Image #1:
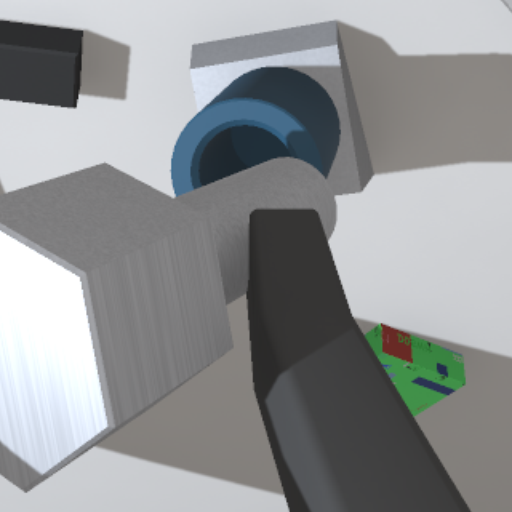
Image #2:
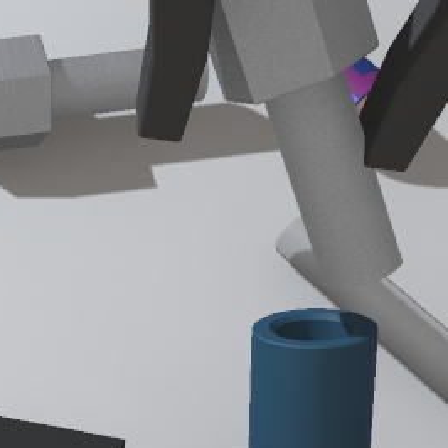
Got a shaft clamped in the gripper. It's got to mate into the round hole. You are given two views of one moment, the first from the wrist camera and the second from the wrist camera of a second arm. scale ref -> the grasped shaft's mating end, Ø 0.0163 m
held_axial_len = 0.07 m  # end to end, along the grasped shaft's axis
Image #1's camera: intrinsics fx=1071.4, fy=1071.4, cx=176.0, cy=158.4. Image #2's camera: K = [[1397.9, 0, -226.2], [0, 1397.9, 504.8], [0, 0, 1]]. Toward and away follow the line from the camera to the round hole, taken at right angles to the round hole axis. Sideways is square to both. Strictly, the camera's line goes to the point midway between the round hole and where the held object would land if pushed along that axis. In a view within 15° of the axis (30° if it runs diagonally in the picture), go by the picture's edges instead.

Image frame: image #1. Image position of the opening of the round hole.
(245, 174)

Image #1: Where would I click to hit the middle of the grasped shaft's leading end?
(289, 207)

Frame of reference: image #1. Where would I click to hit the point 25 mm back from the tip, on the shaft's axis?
(211, 245)

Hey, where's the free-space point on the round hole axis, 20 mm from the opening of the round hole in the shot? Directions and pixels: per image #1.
(223, 206)

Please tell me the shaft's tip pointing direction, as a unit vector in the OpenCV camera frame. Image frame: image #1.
[0.52, -0.18, 0.83]

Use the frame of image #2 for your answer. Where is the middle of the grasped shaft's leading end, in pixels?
(362, 272)

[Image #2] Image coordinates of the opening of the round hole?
(314, 326)

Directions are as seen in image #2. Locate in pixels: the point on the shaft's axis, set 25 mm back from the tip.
(329, 165)

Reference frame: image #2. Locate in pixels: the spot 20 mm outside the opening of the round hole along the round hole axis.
(318, 238)

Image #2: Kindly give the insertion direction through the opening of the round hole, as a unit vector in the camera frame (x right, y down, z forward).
[0.12, 0.90, 0.42]

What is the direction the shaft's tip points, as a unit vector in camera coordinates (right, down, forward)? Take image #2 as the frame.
[0.42, 0.85, 0.33]

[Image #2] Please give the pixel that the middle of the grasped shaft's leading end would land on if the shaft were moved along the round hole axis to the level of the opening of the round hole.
(359, 325)

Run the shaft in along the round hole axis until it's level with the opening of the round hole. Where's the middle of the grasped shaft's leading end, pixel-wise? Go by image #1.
(298, 188)

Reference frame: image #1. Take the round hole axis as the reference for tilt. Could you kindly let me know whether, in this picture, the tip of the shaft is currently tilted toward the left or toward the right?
The tip is tilted toward the right.

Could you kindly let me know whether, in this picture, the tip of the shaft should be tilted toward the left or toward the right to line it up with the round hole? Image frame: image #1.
The tip should be tilted toward the left.

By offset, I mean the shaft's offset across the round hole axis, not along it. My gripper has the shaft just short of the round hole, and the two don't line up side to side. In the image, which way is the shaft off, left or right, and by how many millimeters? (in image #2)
Right, 9.3 mm
